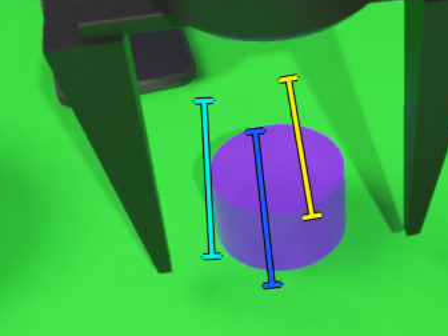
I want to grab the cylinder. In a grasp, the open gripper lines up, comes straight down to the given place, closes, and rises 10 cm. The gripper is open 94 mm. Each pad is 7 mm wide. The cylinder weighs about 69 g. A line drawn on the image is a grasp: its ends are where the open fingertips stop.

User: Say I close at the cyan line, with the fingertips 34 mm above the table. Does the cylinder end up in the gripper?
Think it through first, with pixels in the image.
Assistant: Open fingertips: [203, 100] and [212, 256]
Way in: clear.
Between the pads: nothing. They close 1 mm short of it.
Answer: No.
